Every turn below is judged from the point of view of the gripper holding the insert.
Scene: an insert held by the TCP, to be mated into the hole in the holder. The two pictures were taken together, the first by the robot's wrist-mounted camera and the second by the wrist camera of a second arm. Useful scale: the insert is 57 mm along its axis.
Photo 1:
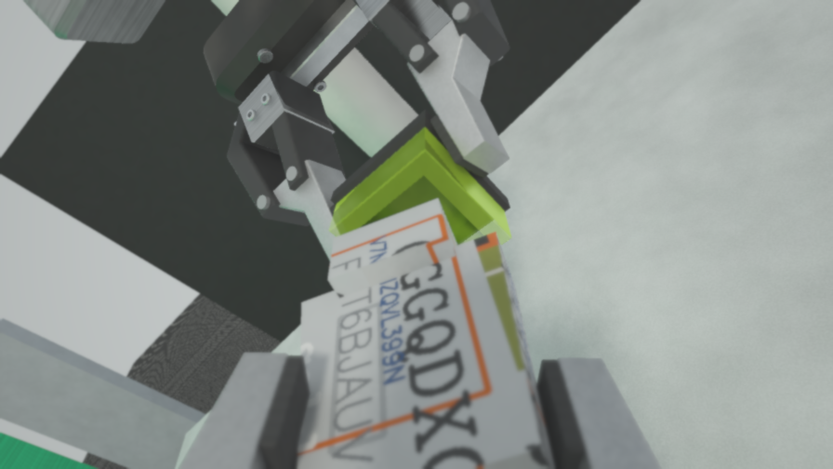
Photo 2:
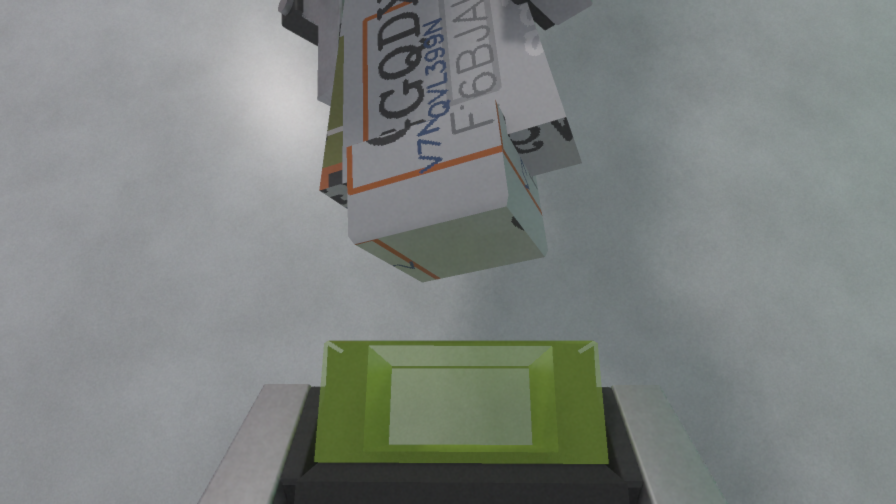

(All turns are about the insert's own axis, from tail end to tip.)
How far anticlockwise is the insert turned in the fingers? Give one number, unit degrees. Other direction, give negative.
22
